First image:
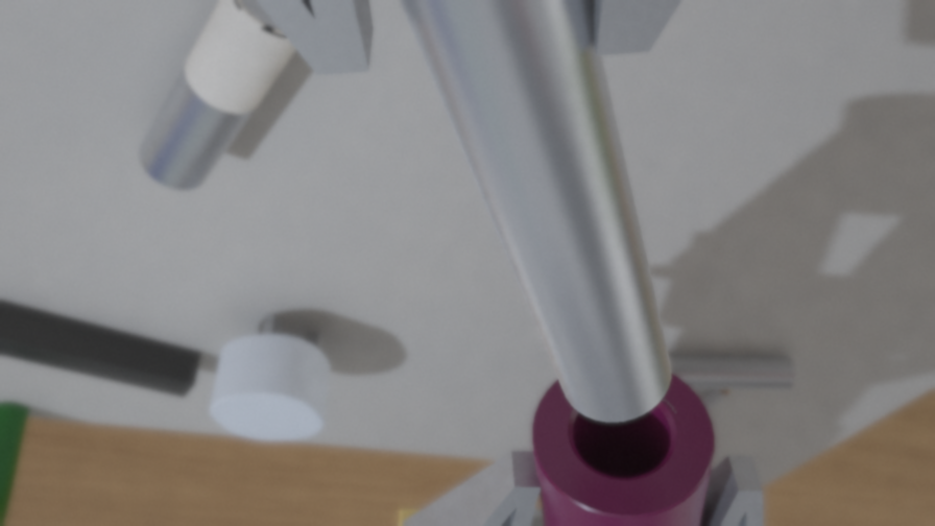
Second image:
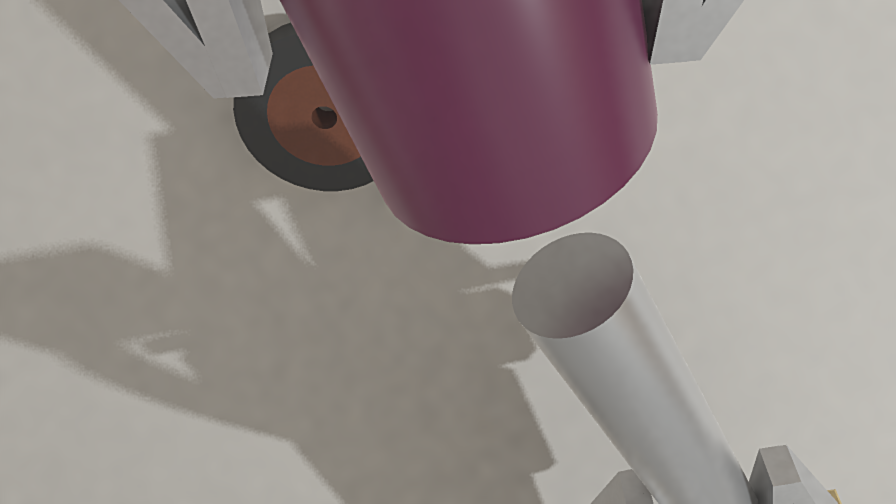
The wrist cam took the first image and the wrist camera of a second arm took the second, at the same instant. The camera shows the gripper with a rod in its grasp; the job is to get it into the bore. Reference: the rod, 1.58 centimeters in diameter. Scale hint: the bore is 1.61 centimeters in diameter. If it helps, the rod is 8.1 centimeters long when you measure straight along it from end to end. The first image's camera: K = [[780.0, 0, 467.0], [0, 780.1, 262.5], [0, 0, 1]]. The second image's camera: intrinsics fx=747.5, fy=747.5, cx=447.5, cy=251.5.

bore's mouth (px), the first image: x=621, y=430
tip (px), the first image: x=615, y=373
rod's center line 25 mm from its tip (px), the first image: x=579, y=261
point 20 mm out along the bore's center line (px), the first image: x=623, y=361
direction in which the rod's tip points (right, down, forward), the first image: [0.31, 0.64, 0.71]
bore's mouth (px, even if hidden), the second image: x=512, y=140
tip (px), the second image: x=570, y=283
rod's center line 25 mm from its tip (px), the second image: x=632, y=380
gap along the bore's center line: 21.6 mm
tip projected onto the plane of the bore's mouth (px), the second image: x=530, y=153
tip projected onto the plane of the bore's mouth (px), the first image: x=614, y=447
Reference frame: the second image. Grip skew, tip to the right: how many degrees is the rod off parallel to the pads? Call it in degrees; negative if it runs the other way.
-14
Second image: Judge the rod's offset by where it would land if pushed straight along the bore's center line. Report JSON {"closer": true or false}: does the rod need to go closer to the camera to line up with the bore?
{"closer": false}
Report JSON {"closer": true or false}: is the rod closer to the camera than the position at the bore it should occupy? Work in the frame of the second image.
{"closer": true}
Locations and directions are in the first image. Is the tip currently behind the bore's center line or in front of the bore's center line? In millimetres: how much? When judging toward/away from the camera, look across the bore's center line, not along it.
3.1 mm in front
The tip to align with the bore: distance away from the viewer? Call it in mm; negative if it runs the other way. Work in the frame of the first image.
3.1
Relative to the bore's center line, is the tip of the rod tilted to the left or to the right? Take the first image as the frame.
right
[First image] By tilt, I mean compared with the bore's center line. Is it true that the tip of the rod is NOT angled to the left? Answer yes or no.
yes
